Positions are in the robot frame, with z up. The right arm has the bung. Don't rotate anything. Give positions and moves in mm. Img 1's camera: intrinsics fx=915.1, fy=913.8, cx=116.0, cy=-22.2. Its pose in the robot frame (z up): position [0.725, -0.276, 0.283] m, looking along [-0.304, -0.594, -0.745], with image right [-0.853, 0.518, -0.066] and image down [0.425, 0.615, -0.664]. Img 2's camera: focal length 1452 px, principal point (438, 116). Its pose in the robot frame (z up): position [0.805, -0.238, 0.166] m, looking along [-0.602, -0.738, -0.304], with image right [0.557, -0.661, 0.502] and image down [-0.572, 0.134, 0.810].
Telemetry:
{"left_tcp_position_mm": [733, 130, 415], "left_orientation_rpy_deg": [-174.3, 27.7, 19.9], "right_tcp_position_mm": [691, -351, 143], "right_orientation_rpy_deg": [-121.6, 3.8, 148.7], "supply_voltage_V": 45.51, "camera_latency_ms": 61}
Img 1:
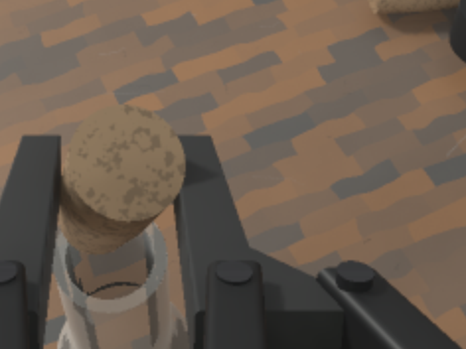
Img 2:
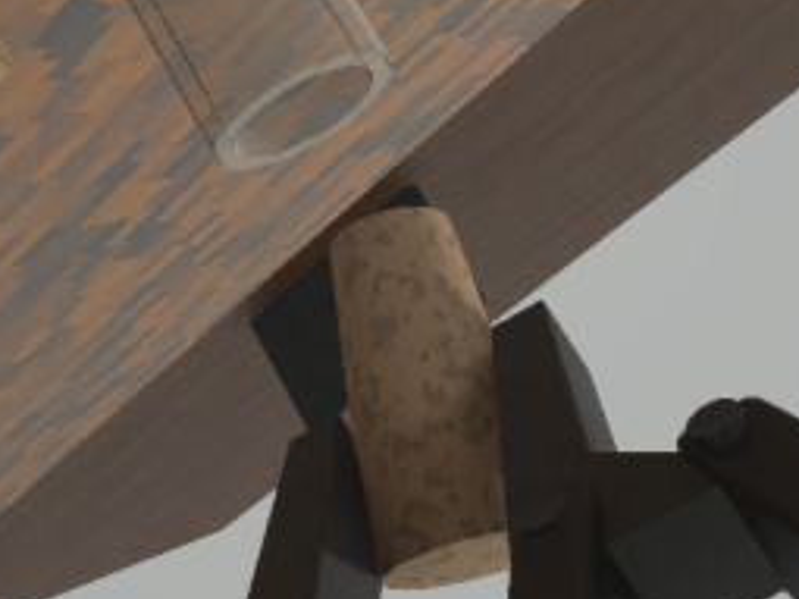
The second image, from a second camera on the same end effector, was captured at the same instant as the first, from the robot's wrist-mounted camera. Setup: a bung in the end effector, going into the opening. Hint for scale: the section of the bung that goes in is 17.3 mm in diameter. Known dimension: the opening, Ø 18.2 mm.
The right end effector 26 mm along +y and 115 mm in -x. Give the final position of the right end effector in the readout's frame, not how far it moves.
[576, -325, 143]
